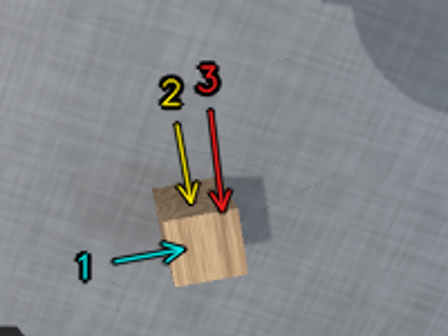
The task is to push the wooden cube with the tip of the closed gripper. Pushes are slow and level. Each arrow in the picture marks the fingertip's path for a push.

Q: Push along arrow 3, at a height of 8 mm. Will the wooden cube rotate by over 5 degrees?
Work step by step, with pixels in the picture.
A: The push goes from (210, 110) to (222, 209).
In the picture, it goes mostly down.
The center of mass is at (198, 229). Projected to the push's height, it's at (195, 223).
The push's line passes right of the center of mass.
Pushing down, right of the center of mass, turns it clockwise.
Answer: Yes
